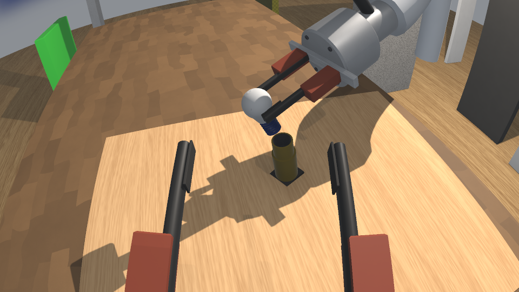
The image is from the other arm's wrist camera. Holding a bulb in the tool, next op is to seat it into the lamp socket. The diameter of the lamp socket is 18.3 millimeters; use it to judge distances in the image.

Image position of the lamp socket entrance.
(282, 140)

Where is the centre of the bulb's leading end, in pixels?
(273, 130)

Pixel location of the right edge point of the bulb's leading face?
(280, 126)

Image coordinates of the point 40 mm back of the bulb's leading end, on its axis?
(254, 99)

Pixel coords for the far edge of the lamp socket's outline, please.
(280, 133)

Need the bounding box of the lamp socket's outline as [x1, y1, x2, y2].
[272, 133, 291, 147]

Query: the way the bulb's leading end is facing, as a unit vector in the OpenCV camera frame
[0.48, 0.67, 0.57]

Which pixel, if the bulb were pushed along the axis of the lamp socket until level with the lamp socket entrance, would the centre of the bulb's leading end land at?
(274, 132)

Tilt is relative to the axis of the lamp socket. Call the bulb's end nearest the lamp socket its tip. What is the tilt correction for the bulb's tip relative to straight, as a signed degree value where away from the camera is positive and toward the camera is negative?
+8°

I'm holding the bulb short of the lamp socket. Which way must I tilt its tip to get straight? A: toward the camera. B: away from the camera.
B

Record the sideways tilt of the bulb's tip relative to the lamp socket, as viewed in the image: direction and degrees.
Right, 19°

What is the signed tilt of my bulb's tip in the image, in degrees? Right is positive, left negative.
19°

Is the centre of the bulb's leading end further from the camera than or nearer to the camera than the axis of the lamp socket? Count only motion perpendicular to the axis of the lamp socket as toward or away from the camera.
further

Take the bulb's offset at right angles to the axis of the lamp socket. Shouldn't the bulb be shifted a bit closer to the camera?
Yes

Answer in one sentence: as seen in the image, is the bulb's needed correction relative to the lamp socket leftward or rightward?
Its needed correction is rightward.
